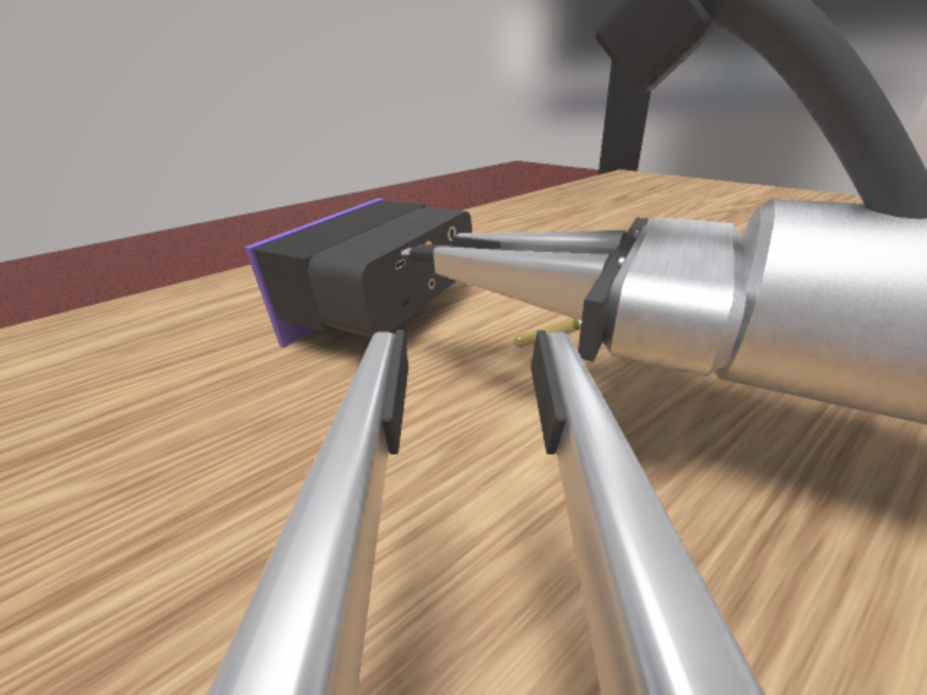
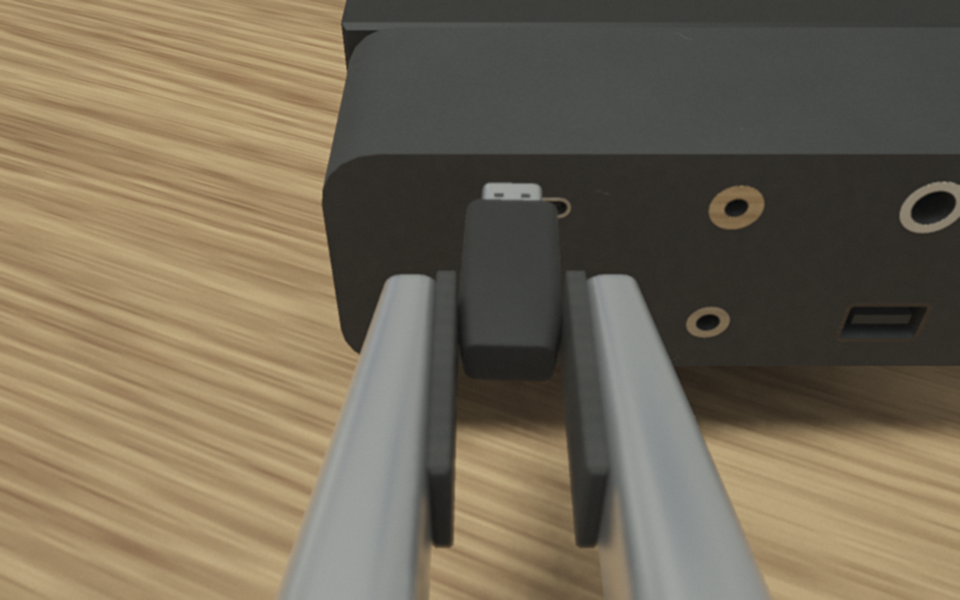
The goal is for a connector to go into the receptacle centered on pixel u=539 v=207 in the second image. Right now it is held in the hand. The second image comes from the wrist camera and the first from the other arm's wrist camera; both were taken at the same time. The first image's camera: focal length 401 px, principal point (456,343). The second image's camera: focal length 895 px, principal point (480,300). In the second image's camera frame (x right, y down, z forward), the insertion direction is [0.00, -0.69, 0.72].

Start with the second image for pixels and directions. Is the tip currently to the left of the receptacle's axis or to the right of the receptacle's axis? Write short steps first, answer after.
Tip at (512,190), receptacle at (539,207)
Gap along the axis ≈ 9.1 mm
Pushed straight in, it lands at (510,153)
Its miss has a component of 25.5 px to the left
Scale that way ≈ 6.61 px/mm
Offset = 25.5 / 6.61 = 3.9 mm
So: left

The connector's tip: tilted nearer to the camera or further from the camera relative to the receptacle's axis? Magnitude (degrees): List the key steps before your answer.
If it were straight, the connector would be seen about 37° from end-on
It's seen about 32° from end-on
Its rear end leans 37 - 32 = 5° nearer to the camera, so its tip points further from the camera
So: further, 5 degrees

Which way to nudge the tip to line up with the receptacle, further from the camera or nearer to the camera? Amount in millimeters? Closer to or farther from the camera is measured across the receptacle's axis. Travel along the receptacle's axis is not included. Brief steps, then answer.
The second image: tip at (512,190), receptacle at (539,207)
The first image: tip at (405,251), receptacle at (400,264)
Let g be the gap along the axis, d the offset away from the second image's camera, and s the offset to the right in the second image
s ≈ -3.9 mm
In the second image it looks -2.8 mm out along the axis: 0.62 g + 0.79 d + 0.02 s = -2.8
In the first image it looks -7.1 mm across the axis (down is positive): 0.86 d - 0.51 s = -7.1
Solving: g = 9.1 mm, d = -10.6 mm
So: further, 10.6 mm

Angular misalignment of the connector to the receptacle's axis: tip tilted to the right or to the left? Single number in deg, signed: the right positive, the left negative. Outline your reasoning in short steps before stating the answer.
Tip at (512,190)
30 mm back along its center line: (509,329)
If it were straight, that would be at (519,346)
The difference has a component of 8.2 px to the left
At about 8.68 px/mm, that's 8.2 / 8.68 = 0.9 mm
Its rear end leans asin(0.9 / 30) = 2° that way, so its tip points to the right
So: 2

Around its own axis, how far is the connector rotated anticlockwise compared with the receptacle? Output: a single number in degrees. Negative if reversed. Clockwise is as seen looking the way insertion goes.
0
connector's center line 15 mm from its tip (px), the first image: (427,253)
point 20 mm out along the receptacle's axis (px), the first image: (428,268)
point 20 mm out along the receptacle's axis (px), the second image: (546,296)
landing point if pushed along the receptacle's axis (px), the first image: (392,250)

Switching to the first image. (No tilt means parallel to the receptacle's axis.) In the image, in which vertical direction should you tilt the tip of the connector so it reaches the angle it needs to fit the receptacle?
Up

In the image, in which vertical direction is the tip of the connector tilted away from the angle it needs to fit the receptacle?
Down
